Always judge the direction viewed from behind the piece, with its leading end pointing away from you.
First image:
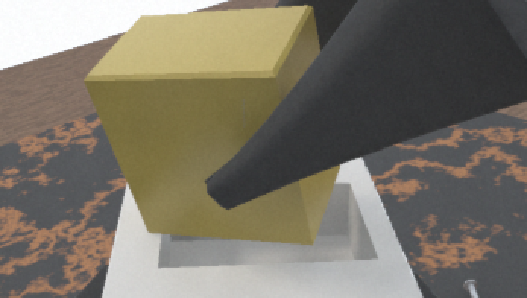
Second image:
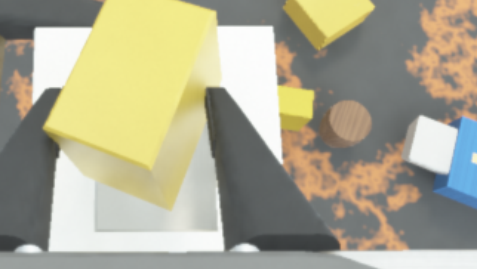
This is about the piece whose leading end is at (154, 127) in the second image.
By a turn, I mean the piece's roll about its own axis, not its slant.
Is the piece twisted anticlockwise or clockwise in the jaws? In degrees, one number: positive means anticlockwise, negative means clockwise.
-24
